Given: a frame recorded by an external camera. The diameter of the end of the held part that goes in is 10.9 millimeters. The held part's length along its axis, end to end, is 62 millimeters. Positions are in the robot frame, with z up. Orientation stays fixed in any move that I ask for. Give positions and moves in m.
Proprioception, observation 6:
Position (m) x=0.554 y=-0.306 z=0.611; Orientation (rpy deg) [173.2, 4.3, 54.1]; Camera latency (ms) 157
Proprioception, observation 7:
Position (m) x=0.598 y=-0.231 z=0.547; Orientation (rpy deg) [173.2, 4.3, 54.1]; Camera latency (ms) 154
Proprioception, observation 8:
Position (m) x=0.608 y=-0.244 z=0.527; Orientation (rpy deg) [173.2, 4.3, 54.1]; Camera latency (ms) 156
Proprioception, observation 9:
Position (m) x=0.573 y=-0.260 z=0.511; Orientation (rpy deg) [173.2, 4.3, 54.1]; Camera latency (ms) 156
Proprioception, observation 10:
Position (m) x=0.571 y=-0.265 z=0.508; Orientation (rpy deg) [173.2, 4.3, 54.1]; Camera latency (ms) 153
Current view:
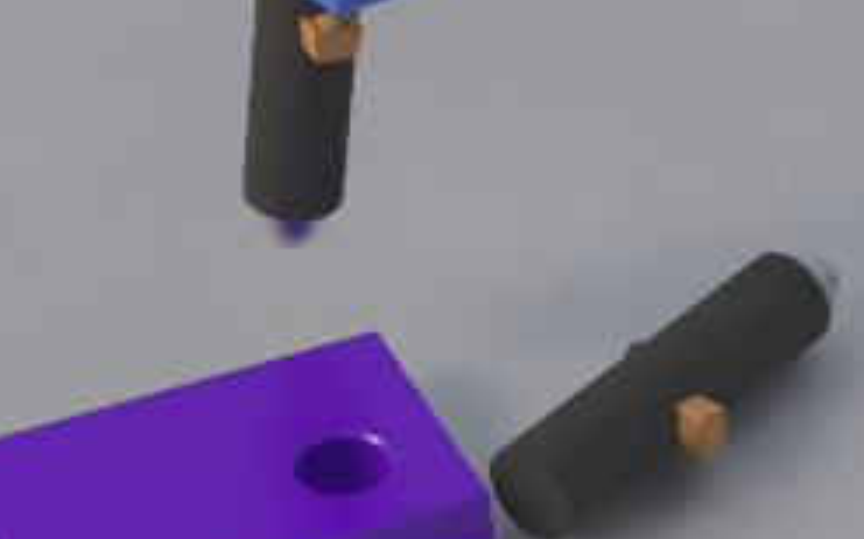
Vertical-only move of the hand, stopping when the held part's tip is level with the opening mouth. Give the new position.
x=0.571 y=-0.265 z=0.497
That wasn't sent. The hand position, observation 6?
x=0.554 y=-0.306 z=0.611
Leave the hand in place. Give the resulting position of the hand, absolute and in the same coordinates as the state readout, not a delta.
x=0.571 y=-0.265 z=0.508
